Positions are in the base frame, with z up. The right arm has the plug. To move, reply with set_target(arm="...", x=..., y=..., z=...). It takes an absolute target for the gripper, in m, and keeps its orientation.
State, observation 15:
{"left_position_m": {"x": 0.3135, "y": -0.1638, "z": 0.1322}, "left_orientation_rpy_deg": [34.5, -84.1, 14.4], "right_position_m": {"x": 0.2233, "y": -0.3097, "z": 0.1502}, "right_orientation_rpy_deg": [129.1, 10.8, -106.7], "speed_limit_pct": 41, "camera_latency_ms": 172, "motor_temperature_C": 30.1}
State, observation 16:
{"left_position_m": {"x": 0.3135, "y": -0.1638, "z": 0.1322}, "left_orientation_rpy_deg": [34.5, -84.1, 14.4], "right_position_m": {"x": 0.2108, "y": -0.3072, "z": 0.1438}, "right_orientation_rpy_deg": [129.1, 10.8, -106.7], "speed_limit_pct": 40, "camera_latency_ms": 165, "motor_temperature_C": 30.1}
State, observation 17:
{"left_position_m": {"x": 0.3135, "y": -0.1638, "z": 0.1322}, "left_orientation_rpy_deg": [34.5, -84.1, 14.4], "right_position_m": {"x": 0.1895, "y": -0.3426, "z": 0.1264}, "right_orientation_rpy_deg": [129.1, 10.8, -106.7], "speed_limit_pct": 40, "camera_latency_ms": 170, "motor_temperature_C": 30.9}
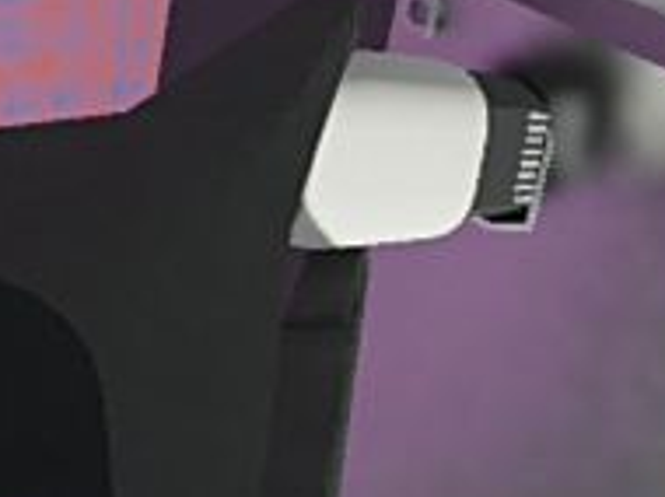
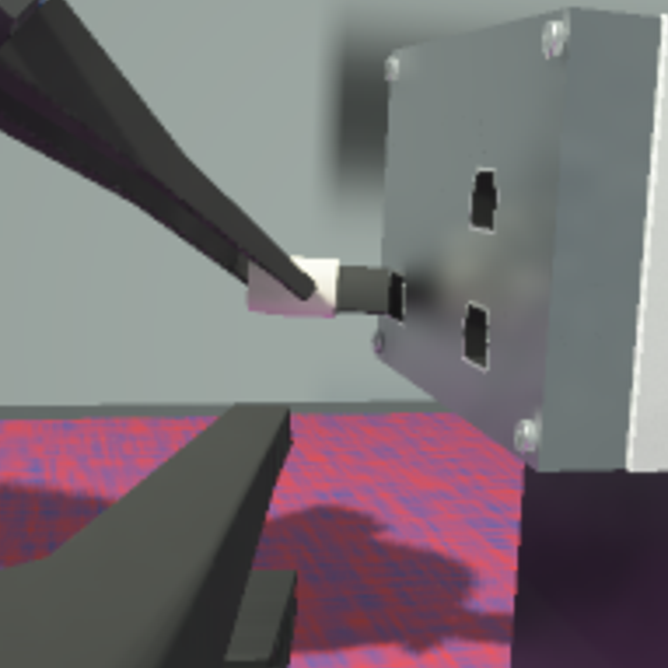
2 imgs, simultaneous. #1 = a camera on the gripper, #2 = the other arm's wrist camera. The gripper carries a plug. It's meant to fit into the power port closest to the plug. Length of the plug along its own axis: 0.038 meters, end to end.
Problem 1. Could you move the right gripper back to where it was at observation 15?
set_target(arm="right", x=0.2233, y=-0.3097, z=0.1502)
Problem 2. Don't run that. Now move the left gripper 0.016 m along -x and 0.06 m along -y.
set_target(arm="left", x=0.2975, y=-0.2238, z=0.1322)
